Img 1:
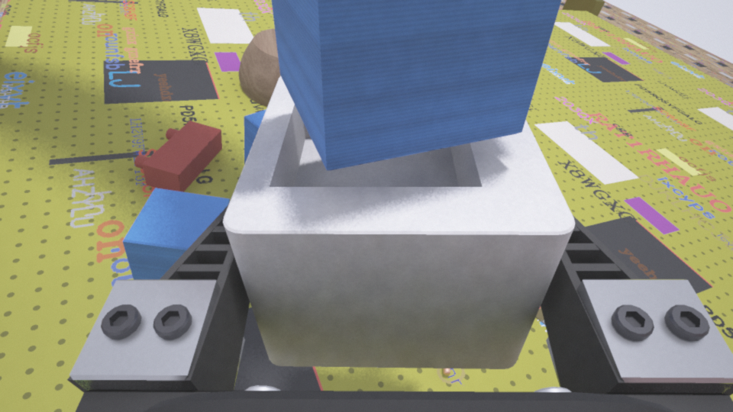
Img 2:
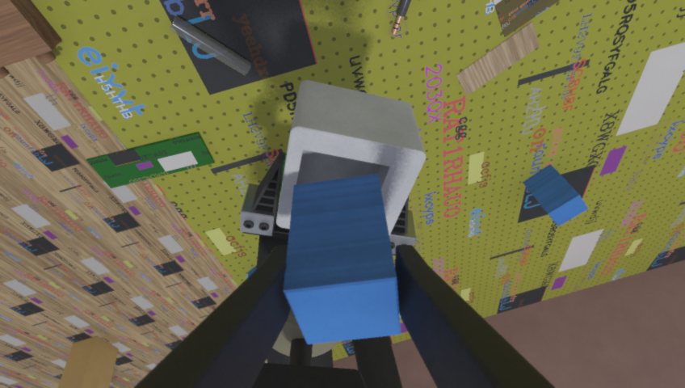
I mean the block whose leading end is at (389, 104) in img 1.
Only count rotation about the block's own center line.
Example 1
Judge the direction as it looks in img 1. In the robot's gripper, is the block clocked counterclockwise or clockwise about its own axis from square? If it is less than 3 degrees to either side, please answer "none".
counterclockwise
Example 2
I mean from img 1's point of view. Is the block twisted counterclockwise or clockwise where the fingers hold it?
counterclockwise
